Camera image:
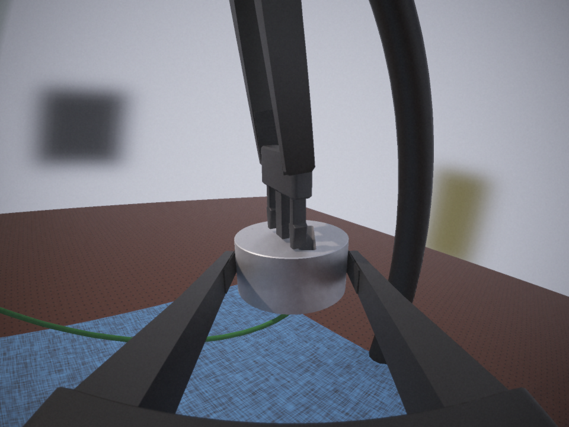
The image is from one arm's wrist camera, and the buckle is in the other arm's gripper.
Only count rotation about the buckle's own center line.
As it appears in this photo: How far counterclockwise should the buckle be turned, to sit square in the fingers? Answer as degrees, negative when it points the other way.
-8

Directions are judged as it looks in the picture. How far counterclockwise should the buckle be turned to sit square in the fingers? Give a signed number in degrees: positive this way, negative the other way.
-8

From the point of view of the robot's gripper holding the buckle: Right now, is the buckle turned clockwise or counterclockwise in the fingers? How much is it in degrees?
8 degrees counterclockwise

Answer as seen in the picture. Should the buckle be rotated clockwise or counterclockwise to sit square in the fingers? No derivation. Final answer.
Clockwise

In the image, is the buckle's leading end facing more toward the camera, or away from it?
Away
